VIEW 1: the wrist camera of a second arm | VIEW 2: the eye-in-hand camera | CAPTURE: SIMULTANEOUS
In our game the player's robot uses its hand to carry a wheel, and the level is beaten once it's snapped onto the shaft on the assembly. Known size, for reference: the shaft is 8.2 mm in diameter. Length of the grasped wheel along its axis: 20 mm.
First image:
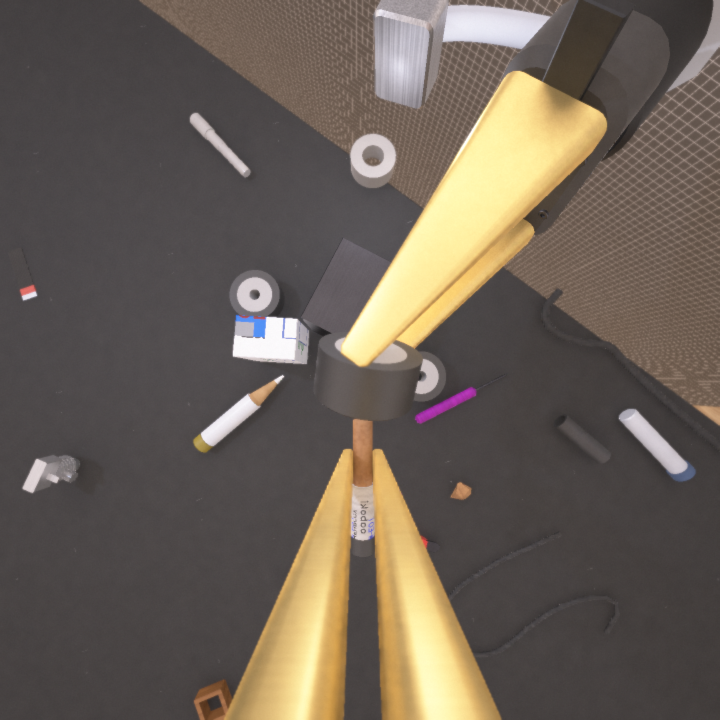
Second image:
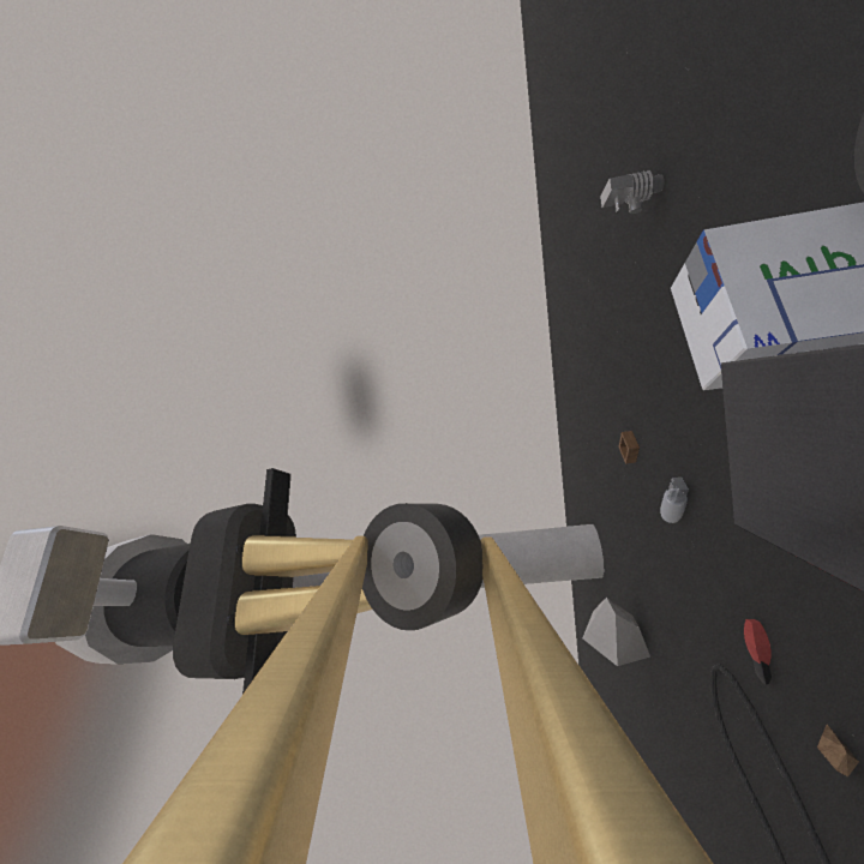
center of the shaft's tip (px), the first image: (362, 420)
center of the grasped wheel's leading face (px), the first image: (362, 395)
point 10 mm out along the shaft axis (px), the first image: (362, 396)
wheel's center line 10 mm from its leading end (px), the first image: (366, 373)
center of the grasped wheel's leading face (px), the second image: (436, 558)
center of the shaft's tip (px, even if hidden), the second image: (453, 560)
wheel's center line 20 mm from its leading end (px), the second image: (404, 564)
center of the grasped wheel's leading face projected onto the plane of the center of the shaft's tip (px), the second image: (443, 561)
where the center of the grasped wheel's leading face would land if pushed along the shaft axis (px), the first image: (362, 422)

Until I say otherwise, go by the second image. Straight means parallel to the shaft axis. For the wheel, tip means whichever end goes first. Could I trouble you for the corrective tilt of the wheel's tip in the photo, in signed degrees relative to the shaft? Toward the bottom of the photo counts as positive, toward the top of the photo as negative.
+10°

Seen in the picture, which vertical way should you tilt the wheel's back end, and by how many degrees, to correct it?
Up, 10°

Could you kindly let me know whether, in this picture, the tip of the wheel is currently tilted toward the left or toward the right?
The tip is tilted toward the right.

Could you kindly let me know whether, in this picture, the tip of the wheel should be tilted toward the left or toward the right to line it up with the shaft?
The tip should be tilted toward the left.

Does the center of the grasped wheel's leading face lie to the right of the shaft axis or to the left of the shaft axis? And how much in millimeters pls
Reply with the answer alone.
left, 3.9 mm

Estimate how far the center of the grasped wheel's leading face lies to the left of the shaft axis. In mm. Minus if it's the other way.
3.9

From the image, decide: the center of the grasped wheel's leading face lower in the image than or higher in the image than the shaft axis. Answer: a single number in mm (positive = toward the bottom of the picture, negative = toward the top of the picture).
0.3
